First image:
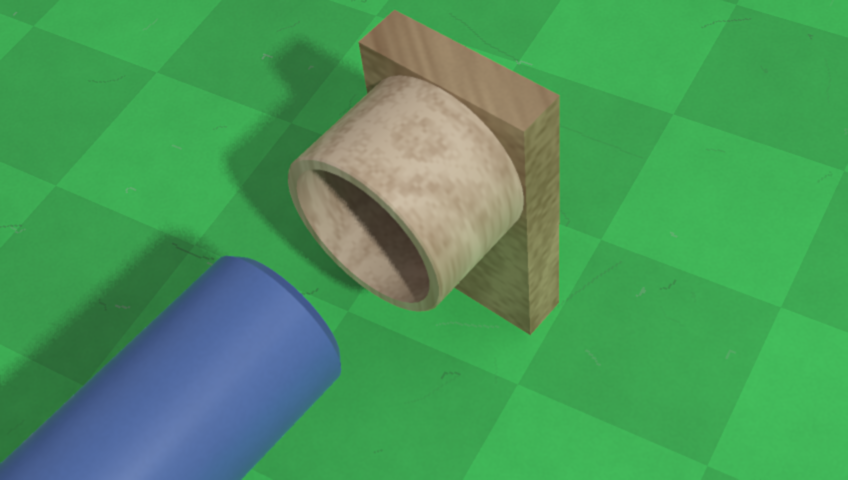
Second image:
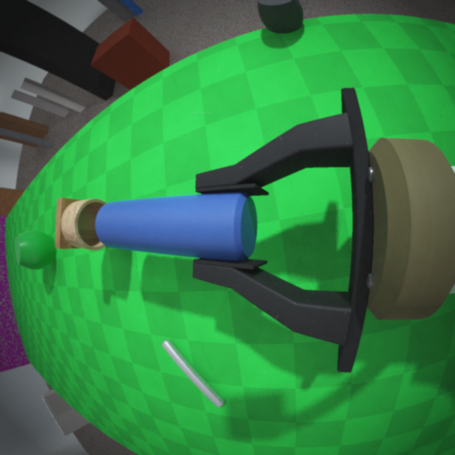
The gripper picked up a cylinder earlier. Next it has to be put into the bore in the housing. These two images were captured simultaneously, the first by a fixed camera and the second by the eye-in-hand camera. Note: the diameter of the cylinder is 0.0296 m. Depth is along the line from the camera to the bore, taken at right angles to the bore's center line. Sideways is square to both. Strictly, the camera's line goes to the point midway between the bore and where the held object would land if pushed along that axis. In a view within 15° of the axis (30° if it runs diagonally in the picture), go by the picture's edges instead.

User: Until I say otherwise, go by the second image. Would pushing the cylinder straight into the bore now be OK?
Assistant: Yes. It's lined up and straight, so slide it straight in.
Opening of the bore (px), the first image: (361, 237)
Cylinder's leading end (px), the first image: (285, 311)
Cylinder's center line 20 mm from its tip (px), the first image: (205, 391)
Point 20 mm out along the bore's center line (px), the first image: (287, 311)
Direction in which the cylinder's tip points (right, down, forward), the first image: [0.63, -0.65, 0.42]
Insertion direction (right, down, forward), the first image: [0.63, -0.65, 0.42]
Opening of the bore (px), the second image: (96, 224)
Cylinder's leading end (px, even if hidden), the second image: (112, 224)
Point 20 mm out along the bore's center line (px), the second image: (112, 224)
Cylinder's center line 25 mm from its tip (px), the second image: (137, 225)
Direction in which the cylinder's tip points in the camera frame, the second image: [-0.93, -0.02, 0.37]
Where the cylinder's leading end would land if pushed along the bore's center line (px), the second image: (95, 224)
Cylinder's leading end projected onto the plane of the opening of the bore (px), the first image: (361, 236)
